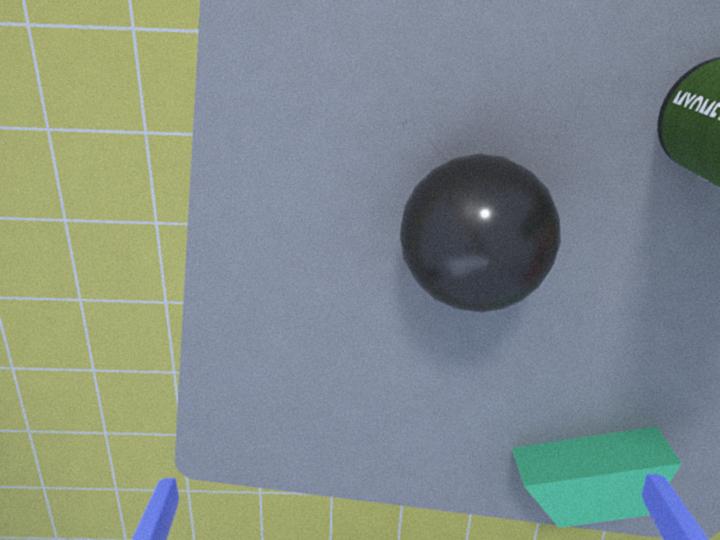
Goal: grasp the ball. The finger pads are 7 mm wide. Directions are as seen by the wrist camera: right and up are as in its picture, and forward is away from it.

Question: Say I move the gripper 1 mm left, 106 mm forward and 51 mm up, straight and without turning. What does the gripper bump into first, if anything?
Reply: Nothing

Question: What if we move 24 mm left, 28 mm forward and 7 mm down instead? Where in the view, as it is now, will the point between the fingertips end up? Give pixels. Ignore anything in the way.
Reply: (301, 471)

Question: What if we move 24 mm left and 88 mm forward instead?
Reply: (318, 393)

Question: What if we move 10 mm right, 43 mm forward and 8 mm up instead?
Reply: (435, 398)

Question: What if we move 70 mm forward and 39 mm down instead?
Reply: (391, 529)

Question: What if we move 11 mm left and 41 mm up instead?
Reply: (356, 276)

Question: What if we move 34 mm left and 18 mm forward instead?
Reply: (251, 457)

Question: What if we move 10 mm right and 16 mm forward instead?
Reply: (450, 459)
